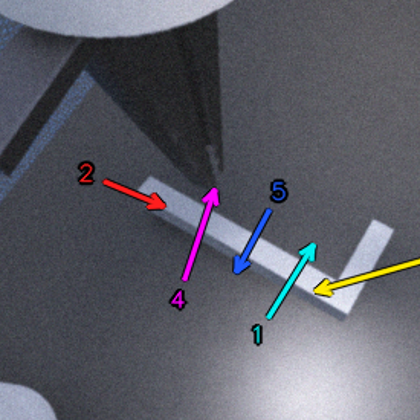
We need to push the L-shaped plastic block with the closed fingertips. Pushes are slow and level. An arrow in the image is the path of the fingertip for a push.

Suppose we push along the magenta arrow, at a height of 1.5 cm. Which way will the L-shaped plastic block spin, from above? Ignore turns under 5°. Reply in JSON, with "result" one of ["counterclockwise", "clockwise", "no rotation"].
{"result": "clockwise"}
